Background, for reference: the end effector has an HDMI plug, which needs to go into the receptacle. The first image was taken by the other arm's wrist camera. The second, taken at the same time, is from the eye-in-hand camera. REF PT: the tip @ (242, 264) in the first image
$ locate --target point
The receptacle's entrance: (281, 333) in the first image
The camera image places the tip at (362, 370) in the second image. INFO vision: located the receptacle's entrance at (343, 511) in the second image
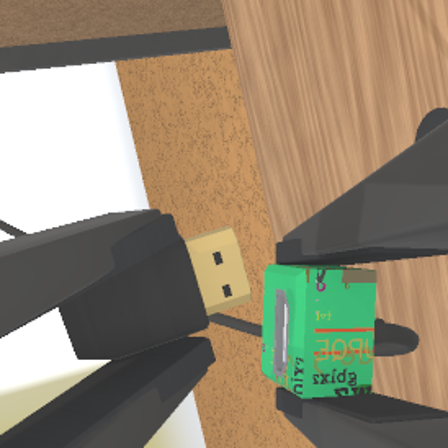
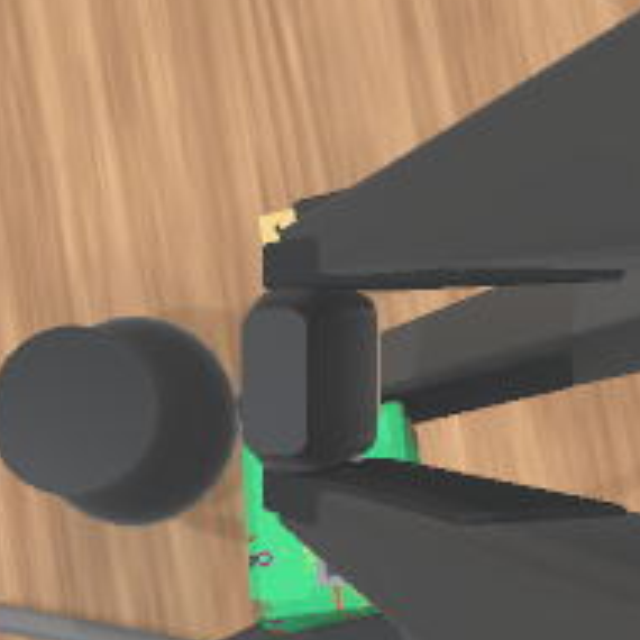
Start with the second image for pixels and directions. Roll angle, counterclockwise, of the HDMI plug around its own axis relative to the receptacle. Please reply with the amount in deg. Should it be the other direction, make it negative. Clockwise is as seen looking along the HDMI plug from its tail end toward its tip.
-9.7
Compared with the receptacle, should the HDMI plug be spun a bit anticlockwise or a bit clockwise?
anticlockwise
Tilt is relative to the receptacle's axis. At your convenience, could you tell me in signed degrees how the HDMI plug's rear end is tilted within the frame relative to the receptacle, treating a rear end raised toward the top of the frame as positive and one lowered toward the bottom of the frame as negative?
-19.4°
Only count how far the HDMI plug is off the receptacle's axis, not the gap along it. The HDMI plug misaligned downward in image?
No
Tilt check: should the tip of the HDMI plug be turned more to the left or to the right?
left
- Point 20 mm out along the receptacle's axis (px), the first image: (179, 335)
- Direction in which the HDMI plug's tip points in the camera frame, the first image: [0.93, -0.31, 0.22]
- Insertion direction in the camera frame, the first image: [0.93, 0.01, 0.38]
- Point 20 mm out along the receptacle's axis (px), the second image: (306, 470)
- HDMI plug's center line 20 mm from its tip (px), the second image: (311, 377)
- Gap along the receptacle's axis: 10 mm
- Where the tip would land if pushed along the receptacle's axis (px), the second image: (377, 396)
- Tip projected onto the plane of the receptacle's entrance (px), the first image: (294, 265)
